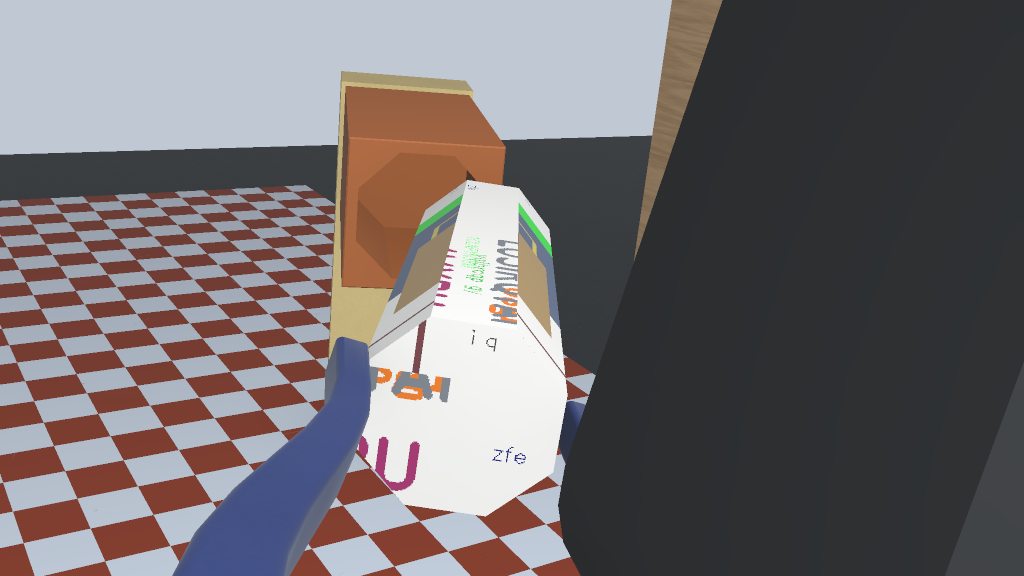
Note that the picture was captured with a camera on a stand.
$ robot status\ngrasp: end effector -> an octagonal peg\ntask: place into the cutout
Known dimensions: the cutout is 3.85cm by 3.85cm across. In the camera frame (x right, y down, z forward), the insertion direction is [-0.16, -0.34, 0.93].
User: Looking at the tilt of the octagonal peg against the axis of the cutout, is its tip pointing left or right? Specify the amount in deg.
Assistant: right, 8 deg

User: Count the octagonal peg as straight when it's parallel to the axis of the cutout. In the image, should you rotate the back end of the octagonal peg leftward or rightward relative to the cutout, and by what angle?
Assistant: Rightward, 8°

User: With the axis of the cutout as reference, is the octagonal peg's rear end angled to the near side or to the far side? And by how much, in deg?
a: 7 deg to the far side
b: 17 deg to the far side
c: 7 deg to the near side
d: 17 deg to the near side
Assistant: c

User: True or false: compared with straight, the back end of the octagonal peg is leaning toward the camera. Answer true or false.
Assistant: true

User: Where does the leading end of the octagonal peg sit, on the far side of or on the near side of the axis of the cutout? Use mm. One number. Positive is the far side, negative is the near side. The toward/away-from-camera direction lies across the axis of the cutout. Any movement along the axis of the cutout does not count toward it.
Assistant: +11.5

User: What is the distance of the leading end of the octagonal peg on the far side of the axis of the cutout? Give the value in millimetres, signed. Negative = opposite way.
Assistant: +11.5

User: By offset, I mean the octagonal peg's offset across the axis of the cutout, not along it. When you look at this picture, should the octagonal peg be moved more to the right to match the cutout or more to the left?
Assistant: left

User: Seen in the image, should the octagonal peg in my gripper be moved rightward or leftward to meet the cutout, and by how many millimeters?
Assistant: Leftward, 14.2 mm
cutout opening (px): (422, 218)
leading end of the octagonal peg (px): (483, 244)
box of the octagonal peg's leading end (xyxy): [419, 181, 547, 305]
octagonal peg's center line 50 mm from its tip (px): (476, 294)
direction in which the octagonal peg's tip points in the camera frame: [0.00, -0.28, 0.96]
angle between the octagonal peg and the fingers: 10 deg
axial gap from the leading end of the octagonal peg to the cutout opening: 7.8 mm
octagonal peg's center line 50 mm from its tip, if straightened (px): (510, 306)
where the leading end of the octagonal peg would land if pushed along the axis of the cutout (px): (480, 236)
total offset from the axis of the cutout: 18.2 mm
